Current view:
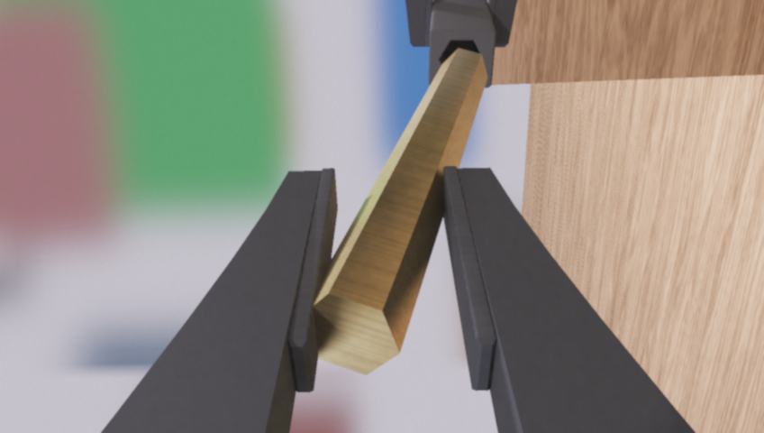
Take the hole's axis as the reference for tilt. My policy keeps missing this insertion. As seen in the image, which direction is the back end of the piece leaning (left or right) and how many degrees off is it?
Left, 9 degrees
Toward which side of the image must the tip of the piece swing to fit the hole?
Left
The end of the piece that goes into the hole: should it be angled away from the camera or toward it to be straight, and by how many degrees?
Toward the camera, 2°
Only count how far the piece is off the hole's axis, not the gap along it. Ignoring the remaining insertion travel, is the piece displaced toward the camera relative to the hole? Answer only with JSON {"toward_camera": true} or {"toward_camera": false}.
{"toward_camera": true}
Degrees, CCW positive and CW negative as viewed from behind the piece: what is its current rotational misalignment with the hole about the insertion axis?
-12°
